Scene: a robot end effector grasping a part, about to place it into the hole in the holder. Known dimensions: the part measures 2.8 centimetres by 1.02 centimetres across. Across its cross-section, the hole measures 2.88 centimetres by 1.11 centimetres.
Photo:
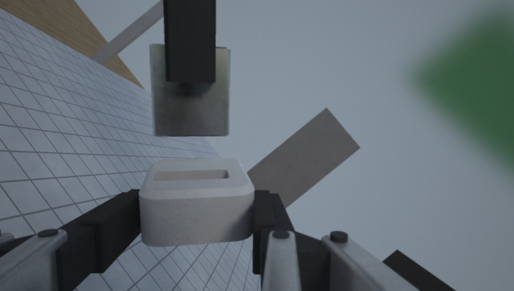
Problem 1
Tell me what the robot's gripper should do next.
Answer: It's lined up and straight, so slide it straight in.
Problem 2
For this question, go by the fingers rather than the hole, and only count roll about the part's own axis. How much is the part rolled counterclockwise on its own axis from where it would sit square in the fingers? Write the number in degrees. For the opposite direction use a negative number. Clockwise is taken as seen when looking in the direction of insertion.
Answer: 0.0
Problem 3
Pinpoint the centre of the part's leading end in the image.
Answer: (191, 134)
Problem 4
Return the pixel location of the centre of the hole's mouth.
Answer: (192, 174)
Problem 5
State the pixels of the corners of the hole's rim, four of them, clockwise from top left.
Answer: (156, 171), (226, 169), (230, 178), (153, 181)
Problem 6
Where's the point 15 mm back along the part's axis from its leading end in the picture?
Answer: (191, 94)
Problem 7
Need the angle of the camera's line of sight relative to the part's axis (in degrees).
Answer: 78.1°
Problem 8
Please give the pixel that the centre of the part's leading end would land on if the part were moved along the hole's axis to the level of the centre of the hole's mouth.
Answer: (192, 174)
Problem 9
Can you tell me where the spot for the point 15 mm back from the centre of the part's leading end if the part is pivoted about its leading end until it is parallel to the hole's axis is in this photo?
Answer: (191, 94)
